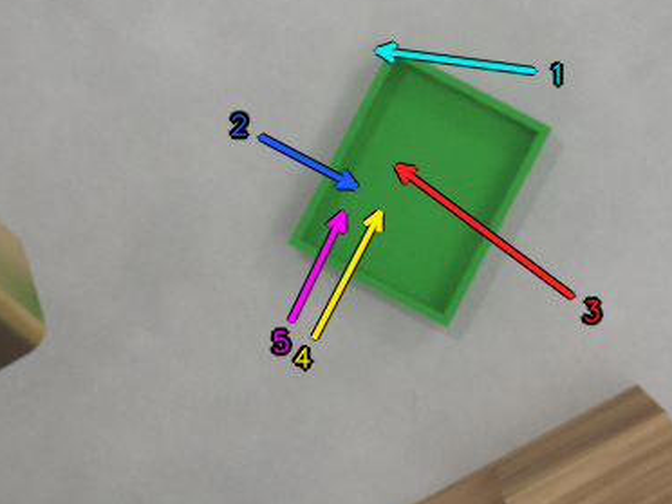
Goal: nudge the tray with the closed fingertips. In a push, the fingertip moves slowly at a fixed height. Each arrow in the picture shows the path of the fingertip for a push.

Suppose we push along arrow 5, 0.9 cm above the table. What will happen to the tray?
It slides, and turns clockwise by about 15° (seen from above).
